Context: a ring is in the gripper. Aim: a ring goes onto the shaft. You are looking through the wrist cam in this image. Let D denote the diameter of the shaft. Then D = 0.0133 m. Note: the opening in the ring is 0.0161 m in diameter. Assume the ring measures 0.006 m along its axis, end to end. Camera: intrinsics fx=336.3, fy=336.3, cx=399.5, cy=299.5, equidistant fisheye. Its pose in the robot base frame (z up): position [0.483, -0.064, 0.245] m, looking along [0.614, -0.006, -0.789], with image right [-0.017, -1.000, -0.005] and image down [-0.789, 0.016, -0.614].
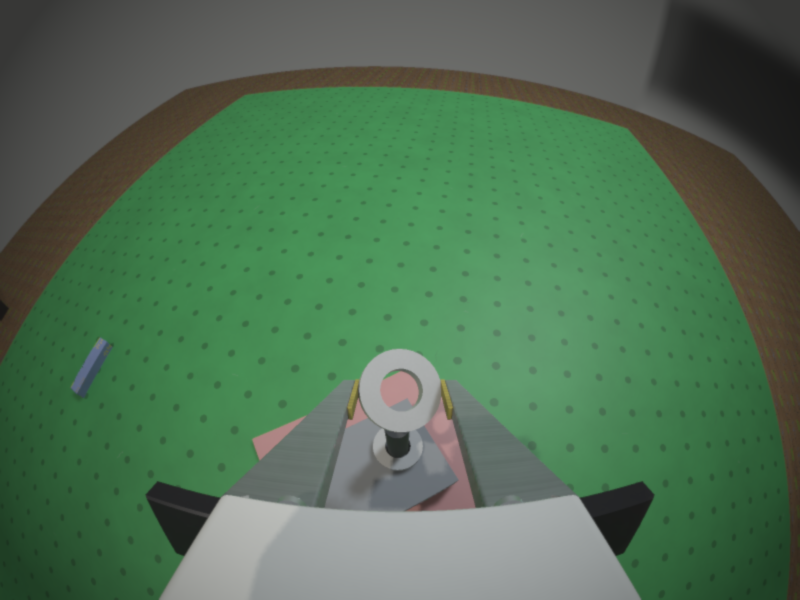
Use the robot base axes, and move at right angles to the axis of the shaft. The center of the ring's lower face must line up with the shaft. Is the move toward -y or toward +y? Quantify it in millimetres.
+y, 1 mm
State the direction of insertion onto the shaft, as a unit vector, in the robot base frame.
[0.00, 0.00, -1.00]
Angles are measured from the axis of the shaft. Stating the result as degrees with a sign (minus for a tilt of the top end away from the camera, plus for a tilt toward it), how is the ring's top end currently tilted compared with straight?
+16°
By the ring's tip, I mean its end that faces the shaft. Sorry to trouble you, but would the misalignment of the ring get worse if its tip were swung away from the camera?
Yes
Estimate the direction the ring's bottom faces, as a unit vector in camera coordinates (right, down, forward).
[-0.24, 0.37, 0.90]
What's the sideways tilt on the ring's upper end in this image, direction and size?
Right, 13°
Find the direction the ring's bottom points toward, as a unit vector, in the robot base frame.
[0.27, 0.24, -0.93]
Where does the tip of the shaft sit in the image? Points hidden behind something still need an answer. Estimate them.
[396, 425]
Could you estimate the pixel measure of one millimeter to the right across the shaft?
2.0
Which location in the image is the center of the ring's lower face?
[398, 391]
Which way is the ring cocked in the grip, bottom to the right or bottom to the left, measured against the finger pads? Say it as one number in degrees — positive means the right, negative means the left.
-14
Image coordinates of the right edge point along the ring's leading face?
[436, 390]
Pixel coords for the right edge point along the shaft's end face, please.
[410, 425]
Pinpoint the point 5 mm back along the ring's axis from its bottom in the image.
[401, 390]
